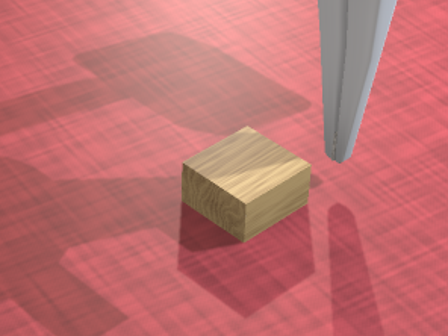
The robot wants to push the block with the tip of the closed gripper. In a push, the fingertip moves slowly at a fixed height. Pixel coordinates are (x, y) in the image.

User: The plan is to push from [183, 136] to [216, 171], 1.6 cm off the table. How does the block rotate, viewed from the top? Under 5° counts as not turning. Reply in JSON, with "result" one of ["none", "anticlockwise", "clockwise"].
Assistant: {"result": "anticlockwise"}
